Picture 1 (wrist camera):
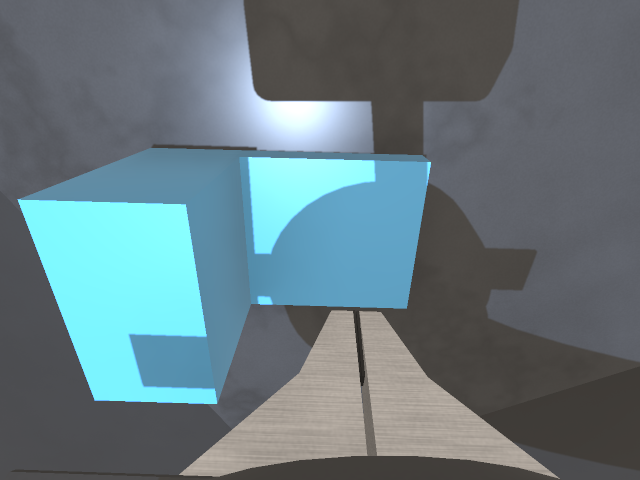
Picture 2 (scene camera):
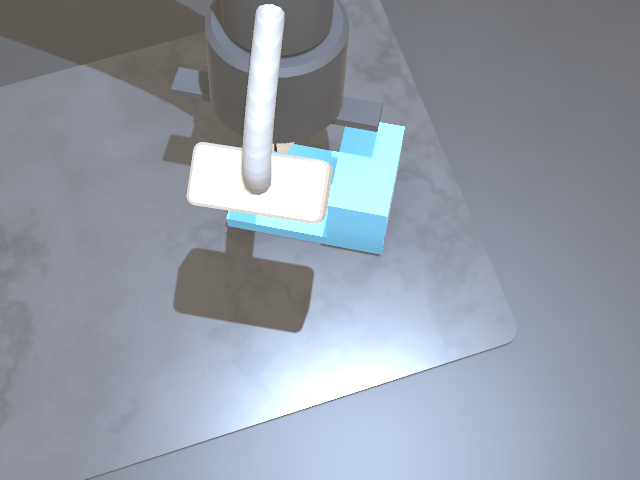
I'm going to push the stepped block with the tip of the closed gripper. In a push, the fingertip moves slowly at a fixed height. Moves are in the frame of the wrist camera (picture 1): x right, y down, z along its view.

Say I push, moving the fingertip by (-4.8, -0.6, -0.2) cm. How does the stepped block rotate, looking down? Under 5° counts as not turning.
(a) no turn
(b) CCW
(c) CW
a

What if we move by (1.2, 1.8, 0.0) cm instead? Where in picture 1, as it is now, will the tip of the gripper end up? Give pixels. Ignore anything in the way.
(397, 380)

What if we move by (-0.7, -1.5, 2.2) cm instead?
(327, 257)

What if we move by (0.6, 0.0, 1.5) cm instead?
(370, 304)

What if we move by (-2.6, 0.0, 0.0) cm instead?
(262, 315)
